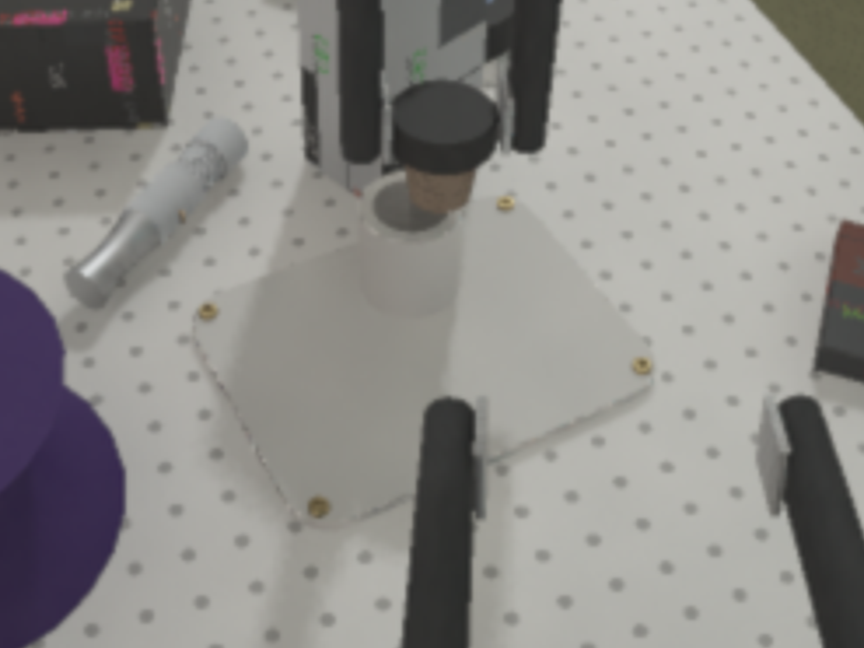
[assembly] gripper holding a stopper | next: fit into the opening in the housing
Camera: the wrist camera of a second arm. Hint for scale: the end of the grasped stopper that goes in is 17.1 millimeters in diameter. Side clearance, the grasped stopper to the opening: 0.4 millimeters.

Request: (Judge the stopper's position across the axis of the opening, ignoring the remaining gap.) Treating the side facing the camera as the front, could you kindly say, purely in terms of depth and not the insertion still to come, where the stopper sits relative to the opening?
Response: In front of it
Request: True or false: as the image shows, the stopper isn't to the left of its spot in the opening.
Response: True
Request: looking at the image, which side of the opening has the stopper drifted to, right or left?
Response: right
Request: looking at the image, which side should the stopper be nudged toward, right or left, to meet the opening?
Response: left
